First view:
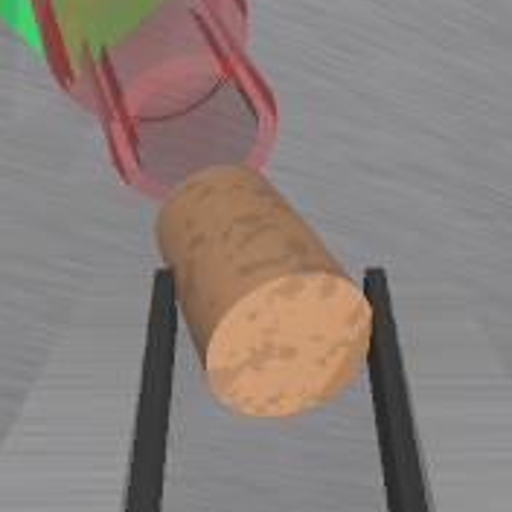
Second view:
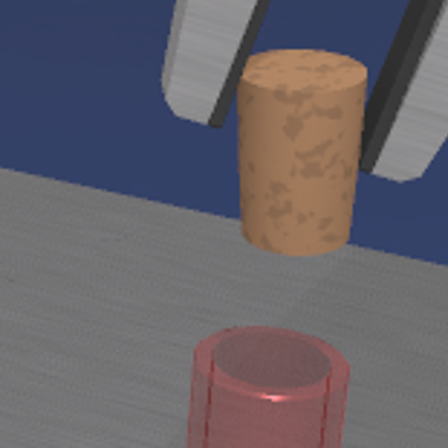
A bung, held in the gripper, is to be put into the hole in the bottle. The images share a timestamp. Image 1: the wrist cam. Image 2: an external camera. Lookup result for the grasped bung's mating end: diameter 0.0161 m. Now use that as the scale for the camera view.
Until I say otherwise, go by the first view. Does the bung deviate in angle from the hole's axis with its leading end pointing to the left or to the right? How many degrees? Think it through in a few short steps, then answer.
Leading end at [218, 221]
20 mm back along its center line: [279, 326]
If it were straight, that would be at [267, 331]
The difference has a component of 13.2 px to the right
At about 10.23 px/mm, that's 13.2 / 10.23 = 1.3 mm
Its rear end leans asin(1.3 / 20) = 4° that way, so its leading end points to the left
=> Left, 4 degrees
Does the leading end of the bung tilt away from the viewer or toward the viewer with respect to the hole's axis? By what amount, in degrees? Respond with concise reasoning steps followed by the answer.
If it were straight, the bung would be seen about 36° from end-on
It's seen about 36° from end-on
Its rear end leans 36 - 36 = 0°
=> 0 degrees
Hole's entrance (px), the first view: [195, 133]
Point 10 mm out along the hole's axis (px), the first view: [213, 173]
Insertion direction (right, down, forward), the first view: [-0.27, -0.52, 0.81]
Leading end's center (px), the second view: [295, 232]
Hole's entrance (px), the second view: [271, 359]
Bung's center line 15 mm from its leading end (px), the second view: [299, 129]
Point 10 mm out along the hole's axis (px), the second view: [278, 294]
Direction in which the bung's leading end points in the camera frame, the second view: [0.01, 0.93, 0.37]
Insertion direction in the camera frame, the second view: [-0.05, 0.94, 0.34]
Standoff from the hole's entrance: 18.9 mm
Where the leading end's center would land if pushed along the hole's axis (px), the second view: [282, 357]
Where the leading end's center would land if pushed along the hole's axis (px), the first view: [182, 140]
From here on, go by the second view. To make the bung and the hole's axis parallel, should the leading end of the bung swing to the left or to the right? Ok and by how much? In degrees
Left, 3 degrees
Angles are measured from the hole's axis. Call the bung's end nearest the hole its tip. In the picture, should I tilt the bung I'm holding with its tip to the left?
Yes
